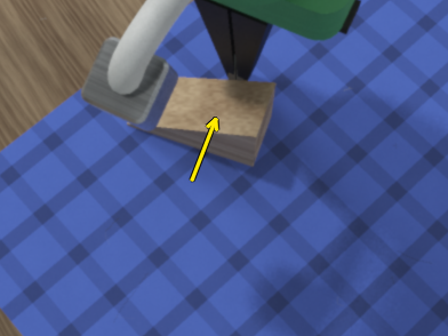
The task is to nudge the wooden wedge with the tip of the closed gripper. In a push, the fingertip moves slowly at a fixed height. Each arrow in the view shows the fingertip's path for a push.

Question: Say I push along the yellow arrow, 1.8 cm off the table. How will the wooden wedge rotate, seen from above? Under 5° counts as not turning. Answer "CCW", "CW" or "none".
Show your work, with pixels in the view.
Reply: The push goes from (192, 179) to (215, 119).
In the view, it goes mostly up.
The center of mass is at (217, 116).
The push's line passes through the center of mass.
Pushing up, through the center of mass, slides it with almost no turn.
Answer: none
